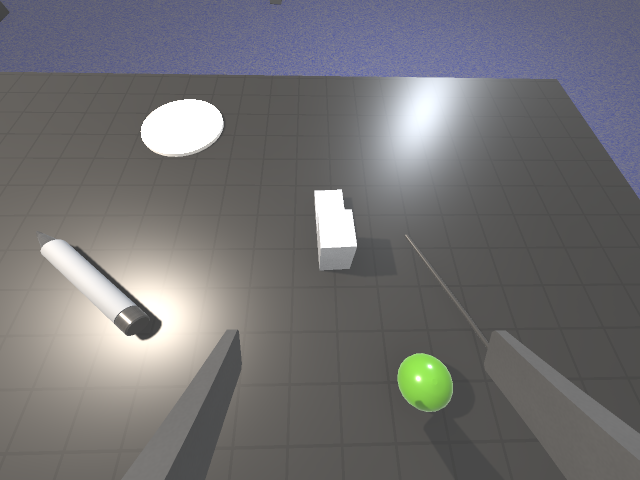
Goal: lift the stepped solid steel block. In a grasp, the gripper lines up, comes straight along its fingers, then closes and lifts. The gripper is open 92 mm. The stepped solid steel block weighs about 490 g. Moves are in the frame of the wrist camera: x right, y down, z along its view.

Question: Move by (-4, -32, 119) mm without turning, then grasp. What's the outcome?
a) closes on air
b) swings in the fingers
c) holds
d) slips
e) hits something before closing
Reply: c

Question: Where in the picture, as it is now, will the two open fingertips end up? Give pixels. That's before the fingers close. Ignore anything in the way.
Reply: (279, 249) and (391, 250)

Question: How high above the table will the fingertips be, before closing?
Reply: 33 mm

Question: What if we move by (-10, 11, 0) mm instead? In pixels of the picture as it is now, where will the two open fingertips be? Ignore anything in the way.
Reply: (213, 376) and (461, 376)

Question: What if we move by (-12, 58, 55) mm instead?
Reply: (249, 410) and (408, 410)

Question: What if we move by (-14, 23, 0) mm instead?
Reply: (202, 410) and (450, 410)

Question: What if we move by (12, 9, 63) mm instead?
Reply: (291, 319) and (442, 320)
